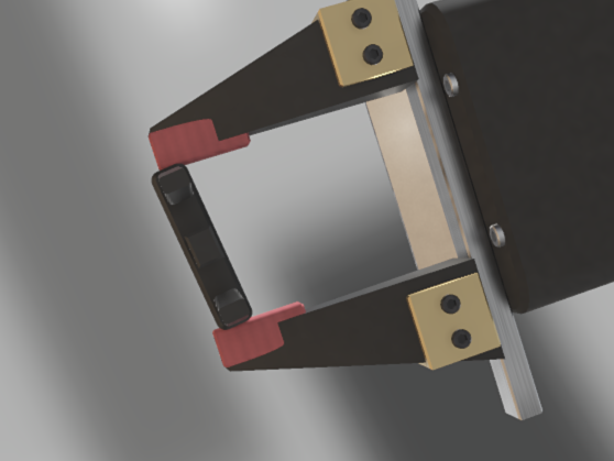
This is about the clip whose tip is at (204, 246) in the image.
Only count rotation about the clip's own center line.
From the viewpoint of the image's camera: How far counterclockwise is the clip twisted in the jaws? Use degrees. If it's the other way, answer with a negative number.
7
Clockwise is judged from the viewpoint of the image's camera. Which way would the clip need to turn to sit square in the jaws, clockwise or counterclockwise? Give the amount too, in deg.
Clockwise, 7°
